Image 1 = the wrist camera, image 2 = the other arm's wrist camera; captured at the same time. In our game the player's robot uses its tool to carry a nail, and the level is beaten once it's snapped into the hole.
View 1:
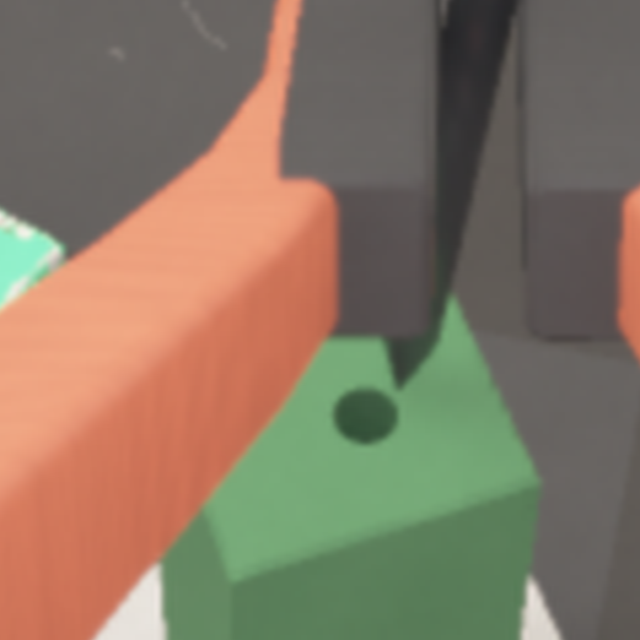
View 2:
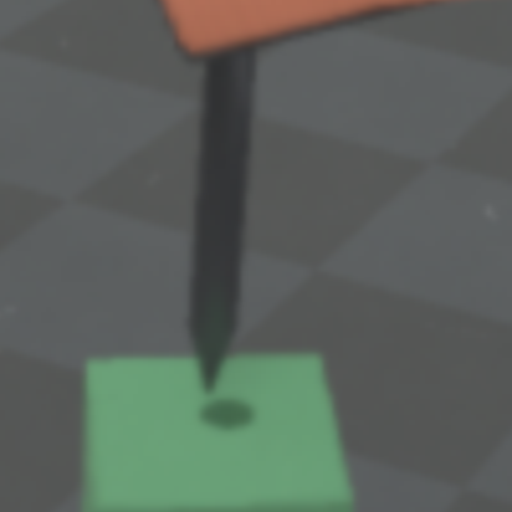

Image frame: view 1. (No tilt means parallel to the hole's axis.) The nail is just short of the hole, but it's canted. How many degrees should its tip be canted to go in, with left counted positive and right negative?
-6°

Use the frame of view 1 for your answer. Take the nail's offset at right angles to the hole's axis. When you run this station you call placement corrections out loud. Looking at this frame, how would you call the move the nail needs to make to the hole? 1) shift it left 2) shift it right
1

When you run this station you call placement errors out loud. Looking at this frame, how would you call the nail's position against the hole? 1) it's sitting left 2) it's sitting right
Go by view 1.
2

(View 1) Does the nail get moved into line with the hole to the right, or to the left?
left

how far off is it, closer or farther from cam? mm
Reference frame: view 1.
farther, 2.5 mm

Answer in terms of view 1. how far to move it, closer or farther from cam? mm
closer, 2.5 mm

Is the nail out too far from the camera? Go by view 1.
Yes
